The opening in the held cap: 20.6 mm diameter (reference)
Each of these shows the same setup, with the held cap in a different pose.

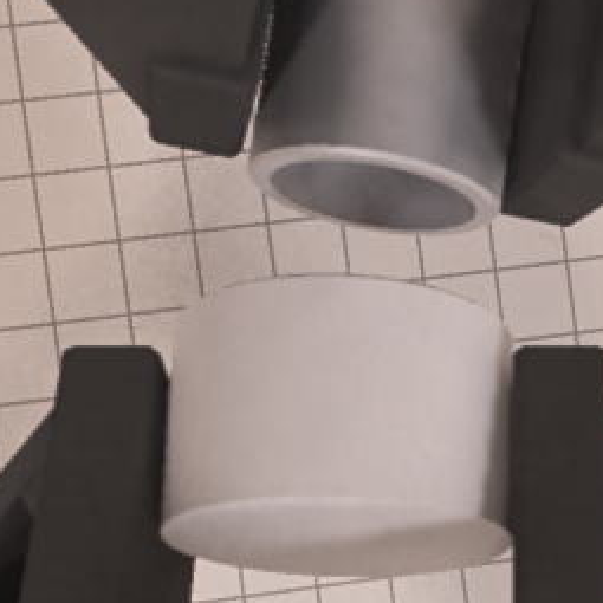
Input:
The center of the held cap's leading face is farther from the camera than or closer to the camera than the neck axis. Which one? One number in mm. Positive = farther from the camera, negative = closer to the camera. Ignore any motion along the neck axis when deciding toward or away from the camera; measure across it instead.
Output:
-3
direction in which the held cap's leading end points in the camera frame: [0.00, -0.96, 0.26]

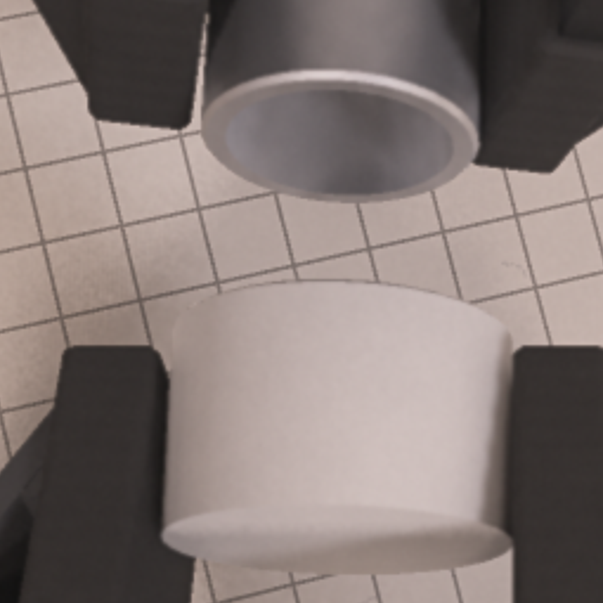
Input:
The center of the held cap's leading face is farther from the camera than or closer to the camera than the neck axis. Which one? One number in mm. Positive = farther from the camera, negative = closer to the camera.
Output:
7
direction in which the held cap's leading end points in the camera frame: [0.00, -0.97, 0.24]

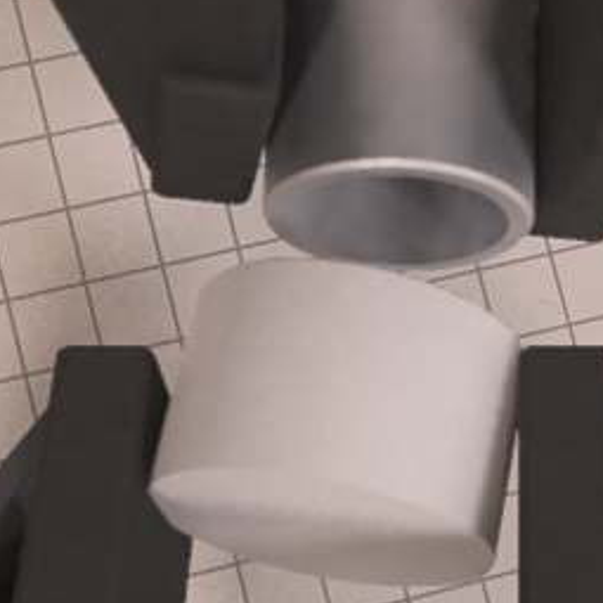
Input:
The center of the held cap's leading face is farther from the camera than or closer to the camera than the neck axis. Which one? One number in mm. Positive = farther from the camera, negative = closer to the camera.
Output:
5
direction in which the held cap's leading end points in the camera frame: [0.16, -0.93, 0.33]

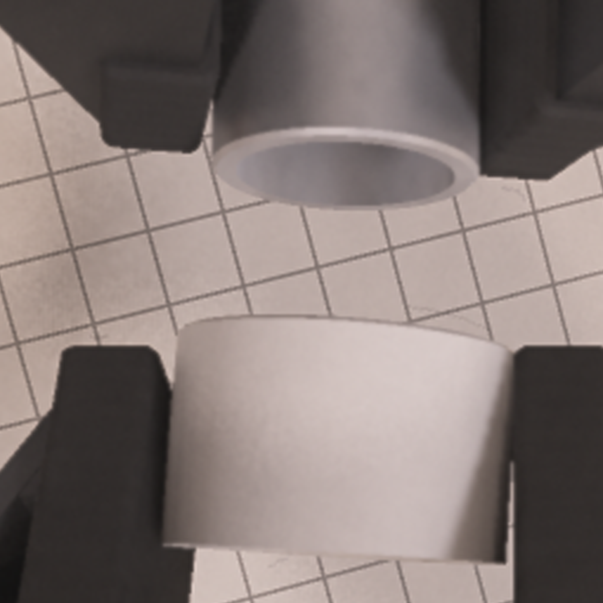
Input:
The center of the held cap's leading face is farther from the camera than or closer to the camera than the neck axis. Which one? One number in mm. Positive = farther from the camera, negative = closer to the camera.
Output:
1
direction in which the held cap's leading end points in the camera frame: [0.06, -1.00, 0.07]

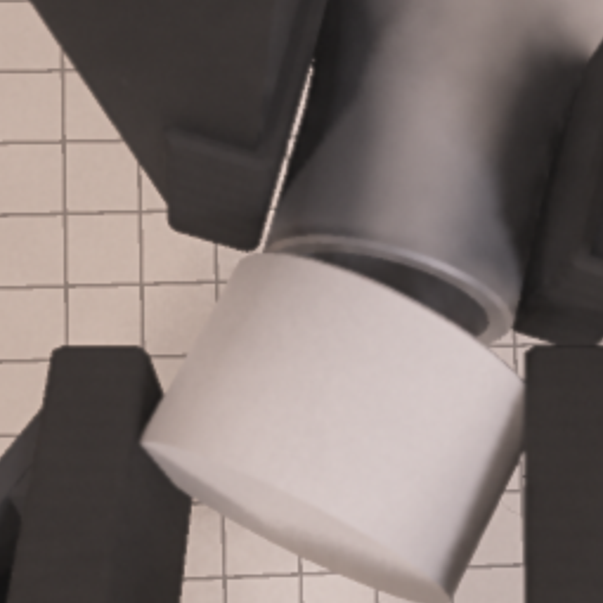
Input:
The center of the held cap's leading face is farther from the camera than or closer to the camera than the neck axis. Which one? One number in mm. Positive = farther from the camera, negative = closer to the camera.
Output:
-2
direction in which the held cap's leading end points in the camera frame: [0.42, -0.88, 0.23]

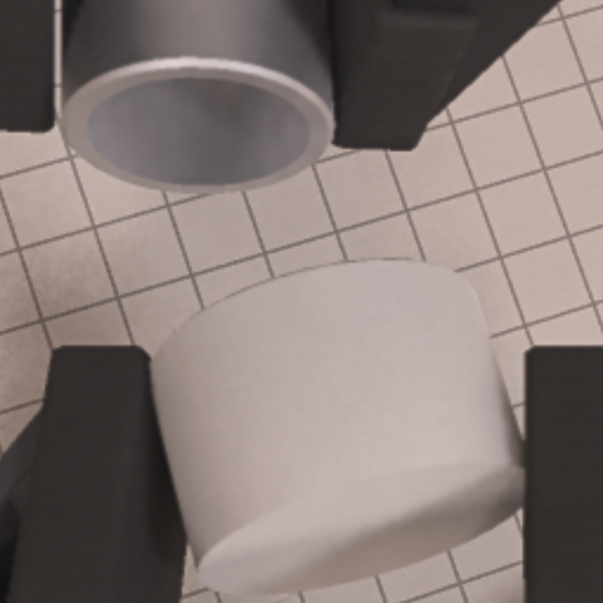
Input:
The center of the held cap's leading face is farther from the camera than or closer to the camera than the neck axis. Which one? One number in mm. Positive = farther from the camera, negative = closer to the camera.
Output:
4
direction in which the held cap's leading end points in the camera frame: [-0.29, -0.92, 0.27]

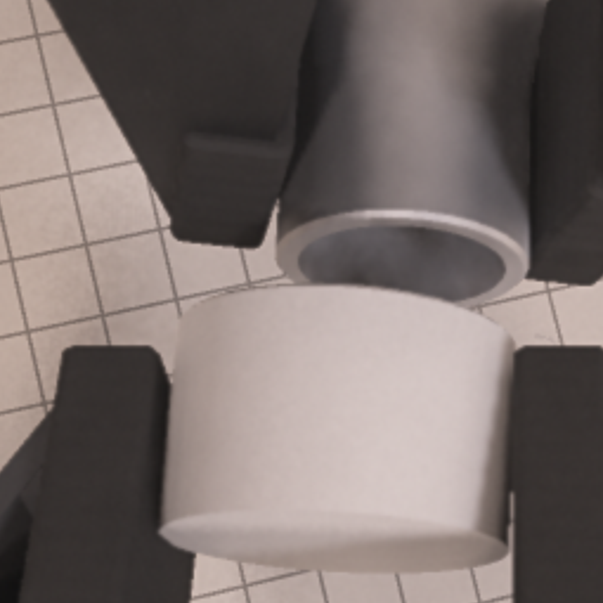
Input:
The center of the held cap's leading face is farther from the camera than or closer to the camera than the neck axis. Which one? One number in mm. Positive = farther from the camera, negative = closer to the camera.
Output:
-3
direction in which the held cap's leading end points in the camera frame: [0.03, -0.98, 0.22]

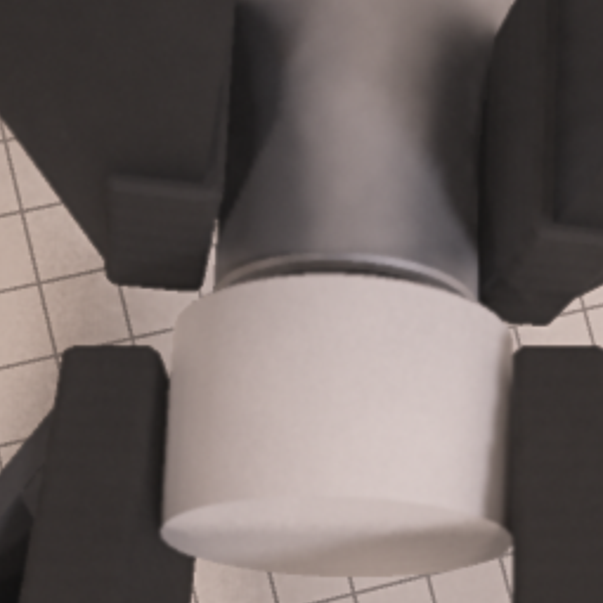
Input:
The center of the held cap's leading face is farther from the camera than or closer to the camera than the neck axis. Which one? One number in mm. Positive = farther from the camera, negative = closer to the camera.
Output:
0
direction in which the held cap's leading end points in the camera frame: [0.00, -0.96, 0.26]
